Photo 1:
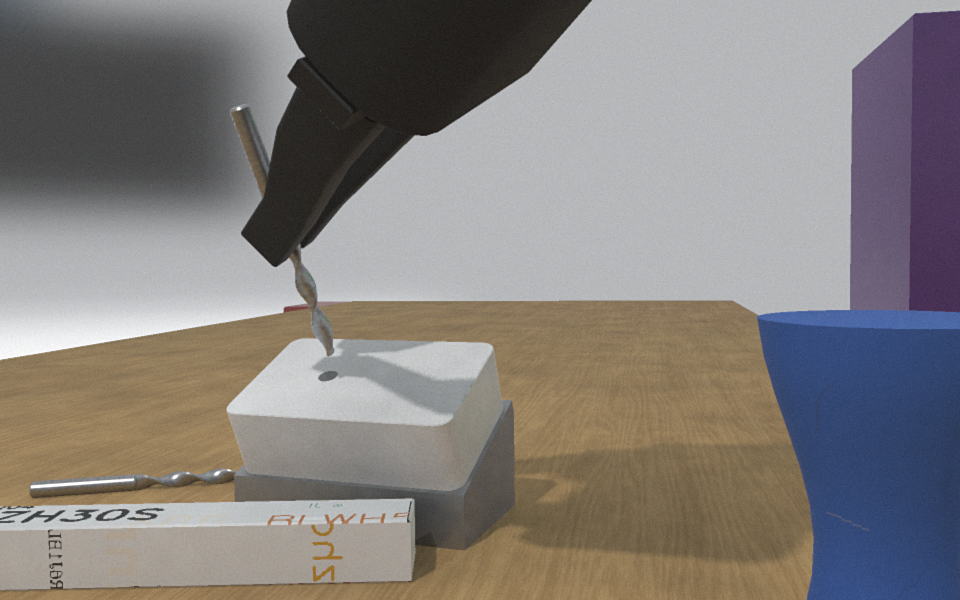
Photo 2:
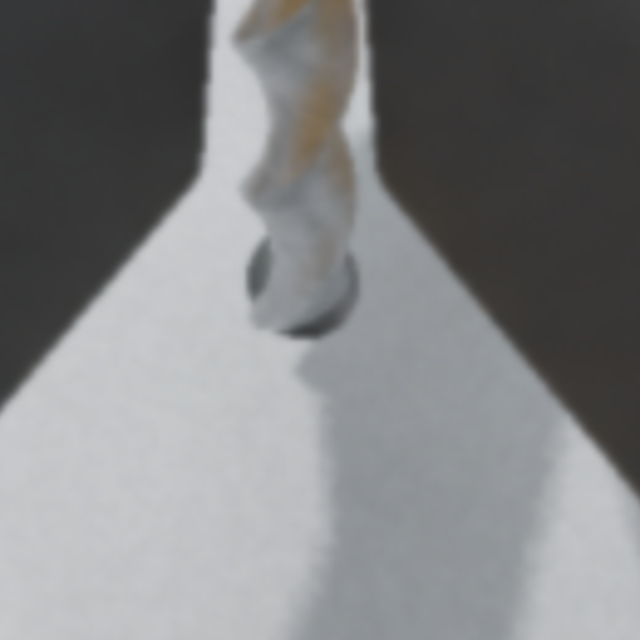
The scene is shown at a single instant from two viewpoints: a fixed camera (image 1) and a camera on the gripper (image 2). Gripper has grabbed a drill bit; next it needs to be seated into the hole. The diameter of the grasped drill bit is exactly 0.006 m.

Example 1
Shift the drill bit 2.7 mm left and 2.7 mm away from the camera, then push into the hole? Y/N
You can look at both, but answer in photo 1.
No. Tilt the drill bit's rear end 5° right and 4° towards the camera, pivoting on its leading end. Then make that move, and push it straight in.
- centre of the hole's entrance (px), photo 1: (328, 376)
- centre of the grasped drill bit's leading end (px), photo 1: (330, 352)
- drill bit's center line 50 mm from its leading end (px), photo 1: (276, 207)
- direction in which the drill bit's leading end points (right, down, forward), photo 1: [0.26, 0.89, 0.38]
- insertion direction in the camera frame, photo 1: [0.15, 0.89, 0.43]
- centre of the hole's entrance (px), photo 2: (302, 280)
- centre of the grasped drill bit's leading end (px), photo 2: (298, 298)
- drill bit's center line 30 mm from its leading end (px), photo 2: (293, 17)
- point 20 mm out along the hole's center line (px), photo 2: (304, 161)
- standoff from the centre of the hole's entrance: 9.6 mm
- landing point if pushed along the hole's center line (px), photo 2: (298, 348)
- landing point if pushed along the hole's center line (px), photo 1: (337, 377)
